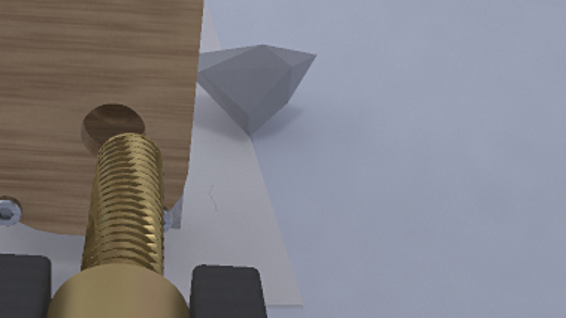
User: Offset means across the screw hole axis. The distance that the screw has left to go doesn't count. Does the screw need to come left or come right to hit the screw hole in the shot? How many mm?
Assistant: Left, 3.6 mm
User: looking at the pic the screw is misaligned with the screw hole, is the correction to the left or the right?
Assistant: to the left
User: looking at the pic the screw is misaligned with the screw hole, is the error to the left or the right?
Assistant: to the right
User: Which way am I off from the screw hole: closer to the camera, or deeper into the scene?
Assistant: Closer to the camera.
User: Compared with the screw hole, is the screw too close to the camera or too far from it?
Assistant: Too close
